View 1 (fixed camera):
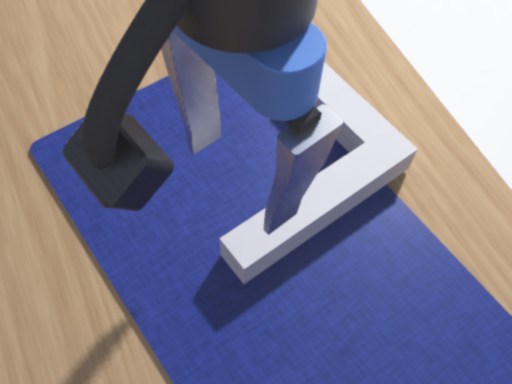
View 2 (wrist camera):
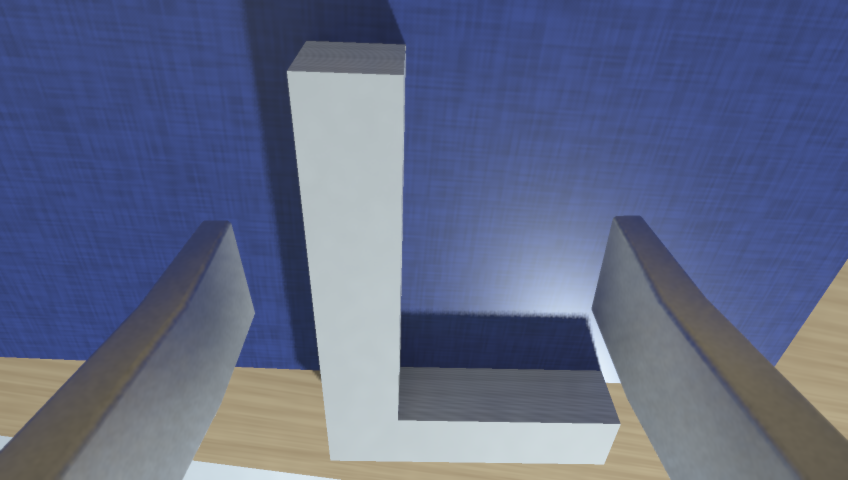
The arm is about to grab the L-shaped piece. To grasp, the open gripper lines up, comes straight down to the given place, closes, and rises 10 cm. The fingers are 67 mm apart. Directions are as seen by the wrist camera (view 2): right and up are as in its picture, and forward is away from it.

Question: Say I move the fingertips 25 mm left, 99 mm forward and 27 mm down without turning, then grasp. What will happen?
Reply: It's held firmly, and lifts cleanly.

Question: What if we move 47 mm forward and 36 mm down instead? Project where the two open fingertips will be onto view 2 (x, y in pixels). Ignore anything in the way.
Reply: (302, 389) and (543, 386)

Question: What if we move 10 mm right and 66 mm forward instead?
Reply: (347, 258) and (561, 256)

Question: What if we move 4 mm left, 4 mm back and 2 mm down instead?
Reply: (217, 283) and (588, 279)

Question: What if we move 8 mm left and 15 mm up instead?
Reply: (202, 192) and (560, 188)

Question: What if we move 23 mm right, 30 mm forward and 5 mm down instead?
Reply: (379, 285) and (652, 282)

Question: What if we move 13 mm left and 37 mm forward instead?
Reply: (241, 262) and (501, 259)
